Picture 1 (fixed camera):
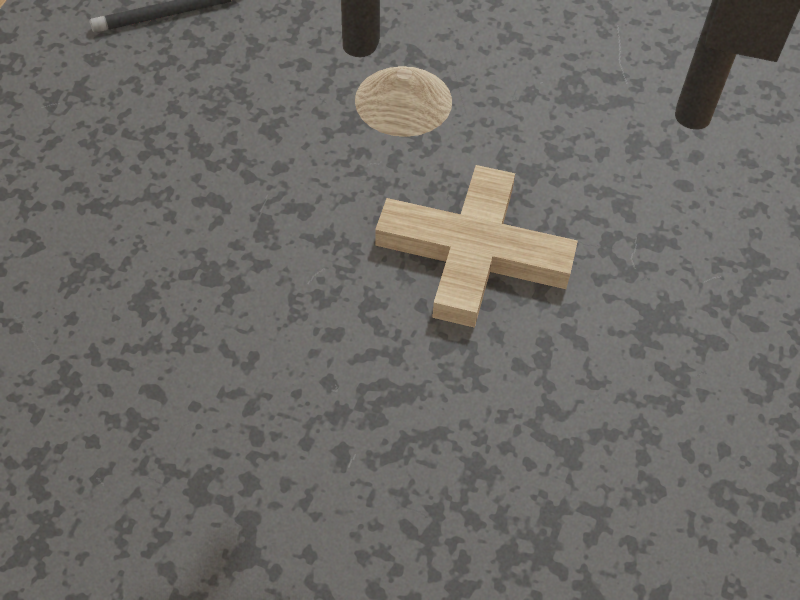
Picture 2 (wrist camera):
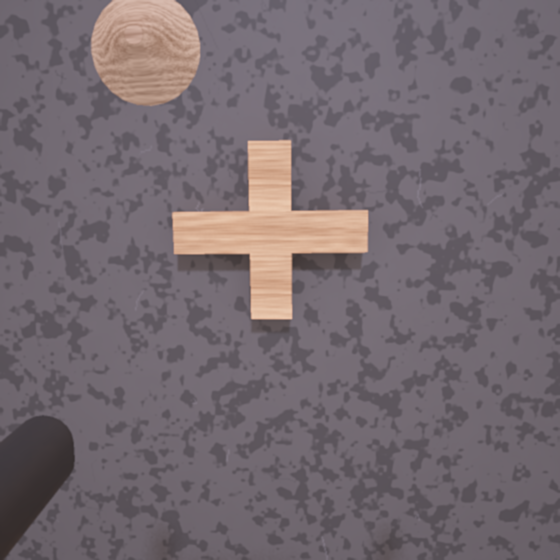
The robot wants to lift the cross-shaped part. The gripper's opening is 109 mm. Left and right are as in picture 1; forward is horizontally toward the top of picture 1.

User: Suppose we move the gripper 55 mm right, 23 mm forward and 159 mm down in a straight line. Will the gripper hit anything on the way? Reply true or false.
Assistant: true
